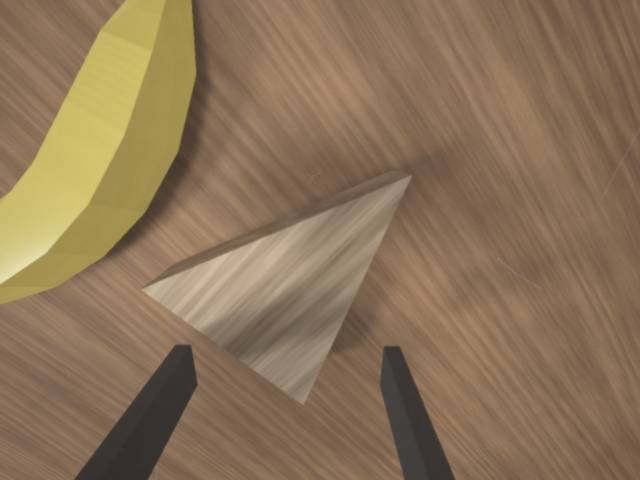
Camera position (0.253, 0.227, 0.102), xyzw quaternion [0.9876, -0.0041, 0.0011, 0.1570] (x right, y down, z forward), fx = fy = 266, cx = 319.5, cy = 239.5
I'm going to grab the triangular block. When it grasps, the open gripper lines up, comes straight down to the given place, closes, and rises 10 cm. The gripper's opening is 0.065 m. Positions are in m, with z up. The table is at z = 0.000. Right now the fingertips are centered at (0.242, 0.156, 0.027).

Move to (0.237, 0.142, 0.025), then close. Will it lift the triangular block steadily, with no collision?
No.

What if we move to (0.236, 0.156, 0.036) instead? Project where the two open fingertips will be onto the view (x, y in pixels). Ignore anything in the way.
(163, 384) and (367, 385)

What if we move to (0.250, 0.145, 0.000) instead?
(243, 339) and (384, 340)

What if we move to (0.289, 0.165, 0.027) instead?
(329, 342) and (519, 344)
